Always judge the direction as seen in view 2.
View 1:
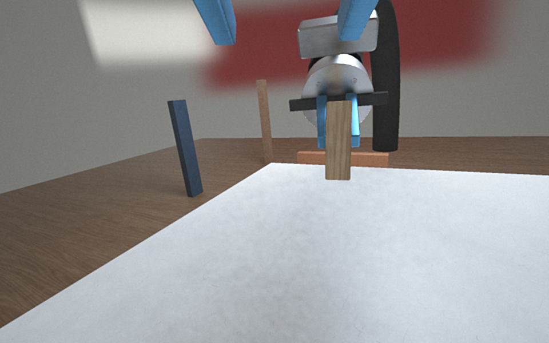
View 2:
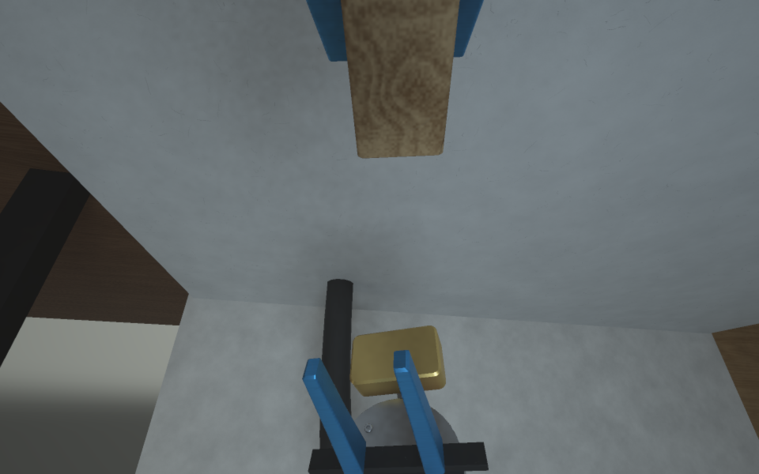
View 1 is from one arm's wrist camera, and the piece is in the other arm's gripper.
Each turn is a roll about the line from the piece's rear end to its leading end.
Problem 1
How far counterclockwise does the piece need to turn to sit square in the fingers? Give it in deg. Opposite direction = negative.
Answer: -2

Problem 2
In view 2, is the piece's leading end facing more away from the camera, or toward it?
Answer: away

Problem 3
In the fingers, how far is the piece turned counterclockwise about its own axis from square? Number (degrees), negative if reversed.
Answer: 2
